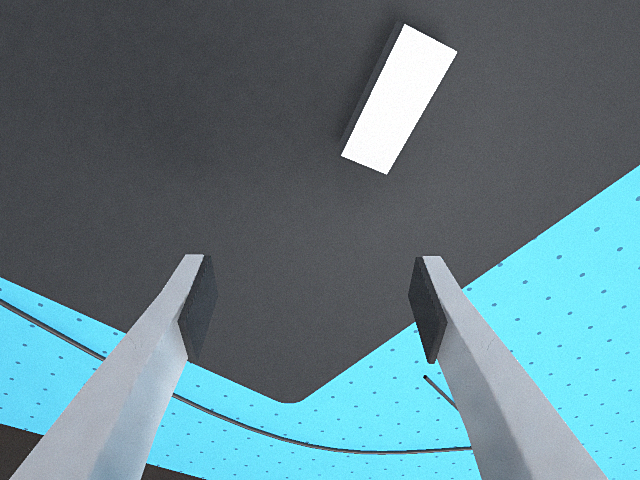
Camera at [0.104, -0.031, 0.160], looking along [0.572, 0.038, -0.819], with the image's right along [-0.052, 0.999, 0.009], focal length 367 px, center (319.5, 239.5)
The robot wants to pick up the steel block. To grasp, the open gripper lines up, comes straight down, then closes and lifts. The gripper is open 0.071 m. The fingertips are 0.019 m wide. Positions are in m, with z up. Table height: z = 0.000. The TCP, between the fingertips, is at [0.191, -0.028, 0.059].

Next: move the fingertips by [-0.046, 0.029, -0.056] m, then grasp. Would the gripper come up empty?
No.

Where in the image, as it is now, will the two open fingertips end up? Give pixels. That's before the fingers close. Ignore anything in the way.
[304, 105] and [474, 107]

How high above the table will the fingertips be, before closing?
0.004 m

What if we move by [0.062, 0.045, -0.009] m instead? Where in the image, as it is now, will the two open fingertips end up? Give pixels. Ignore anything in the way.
[326, 364] and [472, 364]

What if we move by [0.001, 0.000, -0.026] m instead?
[229, 236] and [397, 237]
